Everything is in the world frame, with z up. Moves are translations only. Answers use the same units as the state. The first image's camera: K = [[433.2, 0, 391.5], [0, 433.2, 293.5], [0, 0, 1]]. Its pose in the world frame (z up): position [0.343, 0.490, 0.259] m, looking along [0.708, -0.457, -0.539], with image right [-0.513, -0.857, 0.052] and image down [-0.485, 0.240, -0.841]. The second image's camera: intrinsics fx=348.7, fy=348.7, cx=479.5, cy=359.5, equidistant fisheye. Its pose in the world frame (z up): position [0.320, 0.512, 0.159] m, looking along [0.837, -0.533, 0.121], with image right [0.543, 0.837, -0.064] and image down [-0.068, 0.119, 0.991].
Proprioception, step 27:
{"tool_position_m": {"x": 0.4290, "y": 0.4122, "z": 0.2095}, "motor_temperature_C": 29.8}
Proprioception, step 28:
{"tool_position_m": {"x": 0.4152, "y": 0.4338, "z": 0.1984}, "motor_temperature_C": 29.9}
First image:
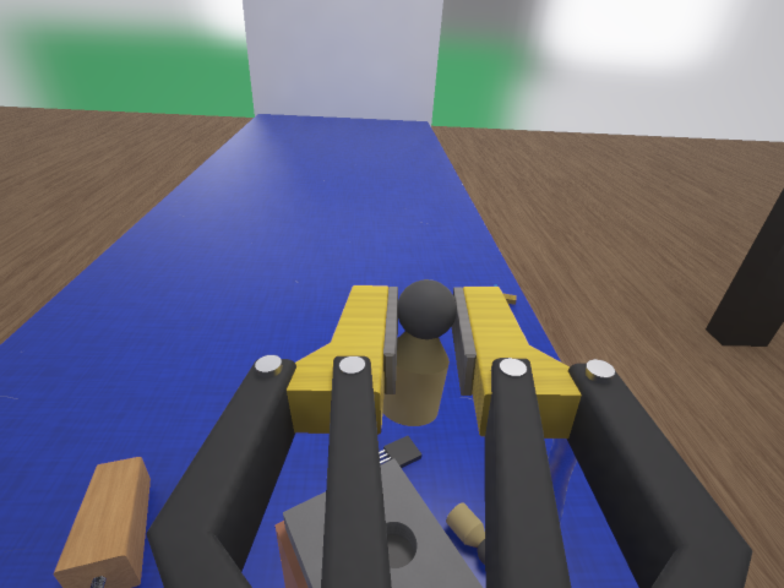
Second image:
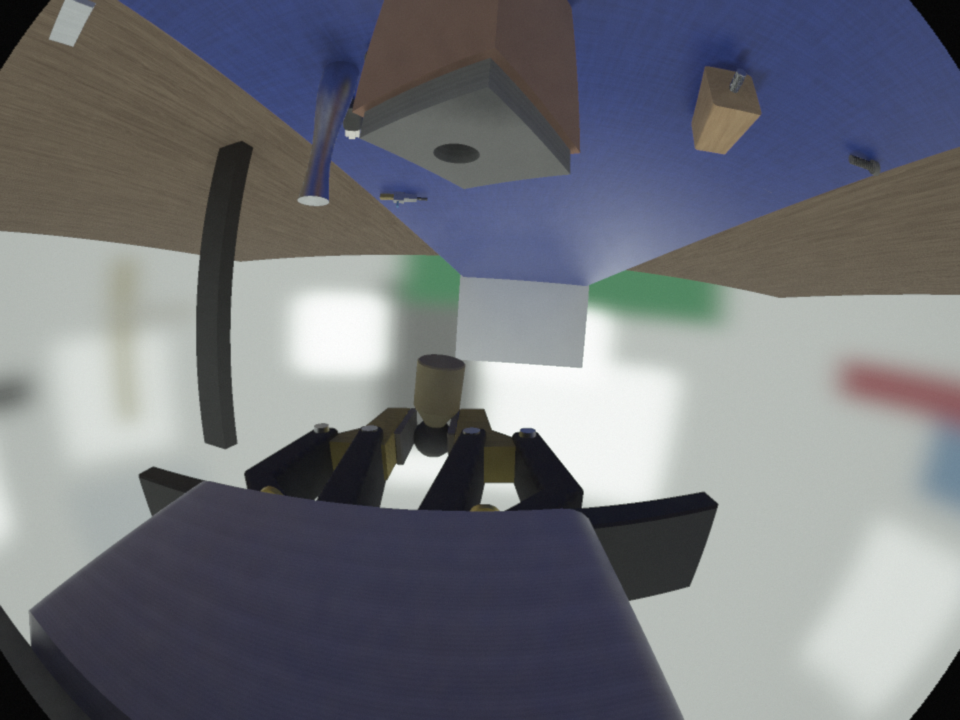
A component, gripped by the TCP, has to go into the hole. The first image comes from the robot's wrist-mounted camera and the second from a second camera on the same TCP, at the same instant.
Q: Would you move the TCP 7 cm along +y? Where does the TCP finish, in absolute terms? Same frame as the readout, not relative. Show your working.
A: Now at {"x": 0.4152, "y": 0.4338, "z": 0.1984}
Move by {"x": 0.0000, "y": 0.0700, "z": 0.0000}
x: 0.4152 + 0.0000 = 0.4152
y: 0.4338 + 0.0700 = 0.5038
z: 0.1984 + 0.0000 = 0.1984
Final answer: {"x": 0.4152, "y": 0.5038, "z": 0.1984}
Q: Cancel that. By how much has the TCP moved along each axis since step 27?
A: {"x": -0.0138, "y": 0.0216, "z": -0.0111}
